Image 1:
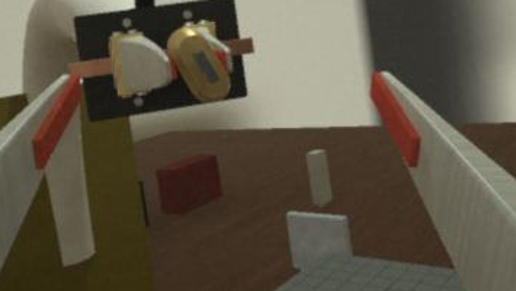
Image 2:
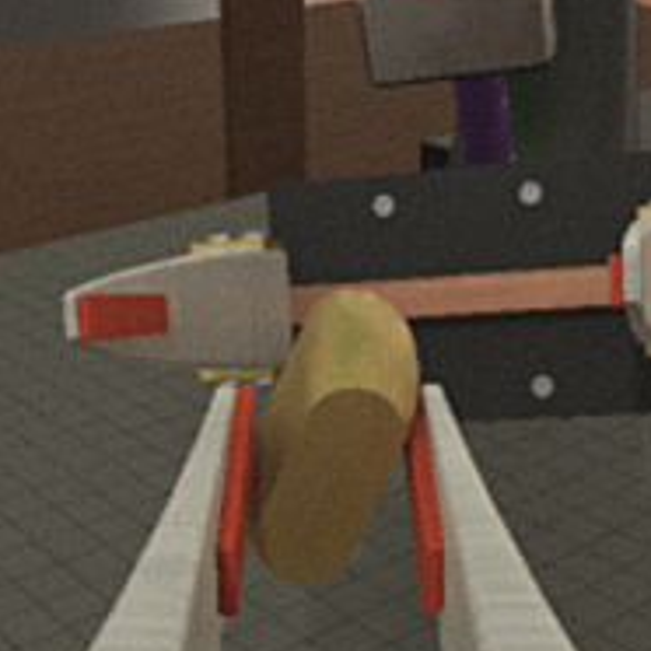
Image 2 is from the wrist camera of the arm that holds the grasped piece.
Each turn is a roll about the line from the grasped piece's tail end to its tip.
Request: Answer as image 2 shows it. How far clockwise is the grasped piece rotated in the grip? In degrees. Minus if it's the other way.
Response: 23
